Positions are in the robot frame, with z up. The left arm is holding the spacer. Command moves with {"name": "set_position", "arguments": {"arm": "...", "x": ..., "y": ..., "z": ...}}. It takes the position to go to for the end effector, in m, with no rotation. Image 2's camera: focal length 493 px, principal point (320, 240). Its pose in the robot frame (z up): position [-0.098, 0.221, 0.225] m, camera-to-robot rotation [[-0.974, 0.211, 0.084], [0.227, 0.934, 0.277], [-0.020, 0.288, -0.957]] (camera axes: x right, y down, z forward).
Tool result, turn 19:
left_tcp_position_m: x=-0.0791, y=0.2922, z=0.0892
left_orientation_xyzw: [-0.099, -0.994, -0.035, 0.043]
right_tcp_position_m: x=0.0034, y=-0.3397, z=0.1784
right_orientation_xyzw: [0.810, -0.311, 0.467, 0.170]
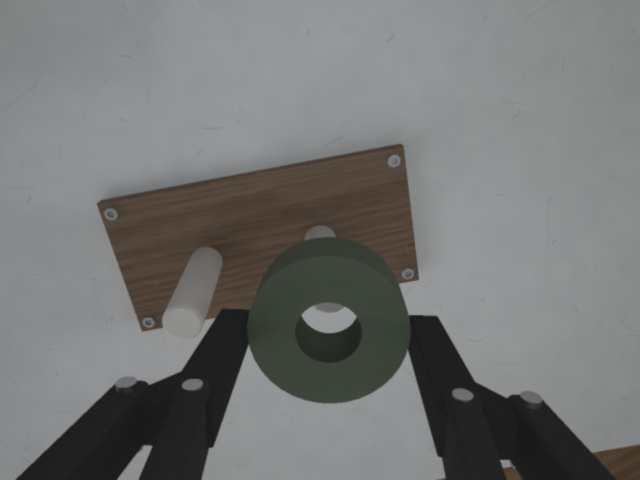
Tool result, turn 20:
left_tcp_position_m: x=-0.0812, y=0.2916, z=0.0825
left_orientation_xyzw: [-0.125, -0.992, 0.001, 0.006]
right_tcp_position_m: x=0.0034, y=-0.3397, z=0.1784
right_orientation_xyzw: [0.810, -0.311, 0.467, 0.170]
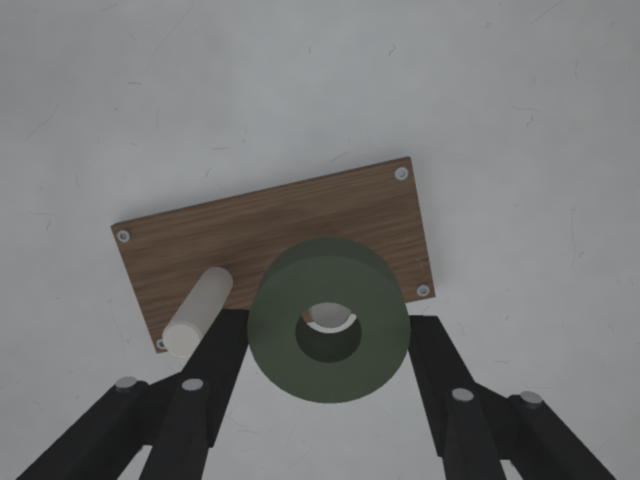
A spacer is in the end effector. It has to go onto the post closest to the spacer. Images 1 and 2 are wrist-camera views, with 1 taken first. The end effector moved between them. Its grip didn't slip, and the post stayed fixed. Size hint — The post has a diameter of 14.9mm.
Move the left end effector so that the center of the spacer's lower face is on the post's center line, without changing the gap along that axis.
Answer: {"name": "set_position", "arguments": {"arm": "left", "x": -0.0808, "y": 0.2943, "z": 0.0825}}

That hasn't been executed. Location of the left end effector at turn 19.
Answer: x=-0.0791, y=0.2922, z=0.0892
